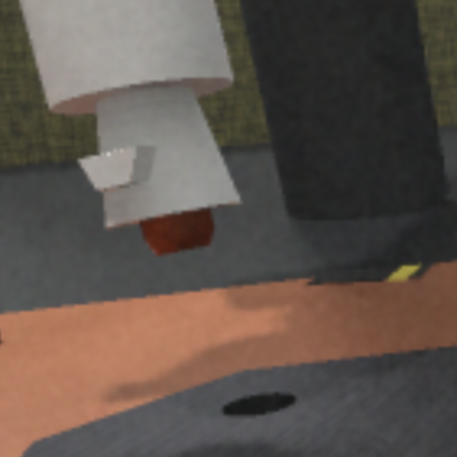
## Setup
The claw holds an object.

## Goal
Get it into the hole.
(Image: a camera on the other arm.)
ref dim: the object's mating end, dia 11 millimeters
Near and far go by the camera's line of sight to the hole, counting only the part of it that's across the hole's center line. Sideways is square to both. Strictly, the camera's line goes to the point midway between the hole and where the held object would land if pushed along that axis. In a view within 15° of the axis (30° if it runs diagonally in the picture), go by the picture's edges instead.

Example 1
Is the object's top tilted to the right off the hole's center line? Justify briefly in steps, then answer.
Leading end at [184, 250]
30 mm back along its center line: [135, 62]
If it were straight, that would be at [151, 58]
The difference has a component of 17.6 px to the left
At about 6.89 px/mm, that's 17.6 / 6.89 = 2.6 mm
Its top leans asin(2.6 / 30) = 5° that way, so its leading end points to the right
Answer: no
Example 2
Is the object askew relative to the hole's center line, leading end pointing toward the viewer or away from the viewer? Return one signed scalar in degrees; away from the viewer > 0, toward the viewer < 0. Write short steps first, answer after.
If it were straight, the object would be seen about 82° from end-on
It's seen about 90° from end-on
Its top leans 90 - 82 = 8° away from the viewer, so its leading end points toward the viewer
Answer: -8
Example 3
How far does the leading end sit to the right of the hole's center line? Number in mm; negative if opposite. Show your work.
Leading end at [184, 250], hole at [259, 404]
Gap along the axis ≈ 26.0 mm
Pushed straight in, it lands at [209, 403]
Its miss has a component of 48.6 px to the left
Scale that way ≈ 6.33 px/mm
Offset = 48.6 / 6.33 = 7.7 mm
Answer: -7.7
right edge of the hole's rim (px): [296, 398]
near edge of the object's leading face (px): [183, 250]
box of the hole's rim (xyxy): [221, 393, 296, 416]
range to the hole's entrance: 17.8 cm
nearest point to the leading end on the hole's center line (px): [235, 249]
